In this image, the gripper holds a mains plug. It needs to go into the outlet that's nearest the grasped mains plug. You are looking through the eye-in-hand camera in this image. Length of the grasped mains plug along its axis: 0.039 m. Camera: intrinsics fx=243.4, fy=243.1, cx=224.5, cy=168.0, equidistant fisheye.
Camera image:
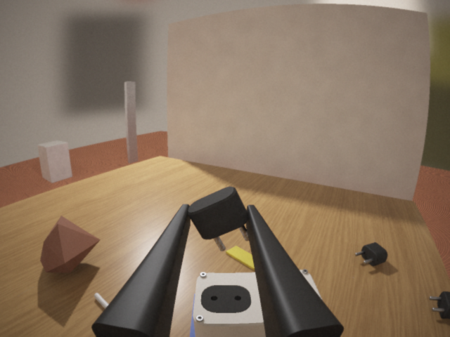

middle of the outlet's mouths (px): (226, 298)
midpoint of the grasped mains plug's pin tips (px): (235, 244)
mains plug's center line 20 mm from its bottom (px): (223, 222)
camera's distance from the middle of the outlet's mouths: 20.5 cm
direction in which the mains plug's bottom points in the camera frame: [0.43, 0.87, 0.26]
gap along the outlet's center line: 53 mm
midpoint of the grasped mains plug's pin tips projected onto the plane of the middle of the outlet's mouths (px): (233, 296)
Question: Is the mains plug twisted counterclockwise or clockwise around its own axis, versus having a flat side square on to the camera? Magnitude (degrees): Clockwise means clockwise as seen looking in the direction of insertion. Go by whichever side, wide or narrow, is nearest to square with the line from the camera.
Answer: 13 degrees clockwise
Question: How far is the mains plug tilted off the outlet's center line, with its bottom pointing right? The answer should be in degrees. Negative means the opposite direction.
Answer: +27
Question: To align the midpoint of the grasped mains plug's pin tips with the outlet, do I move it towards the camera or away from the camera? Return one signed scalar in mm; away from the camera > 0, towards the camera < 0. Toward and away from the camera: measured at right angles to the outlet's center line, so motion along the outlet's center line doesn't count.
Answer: -2
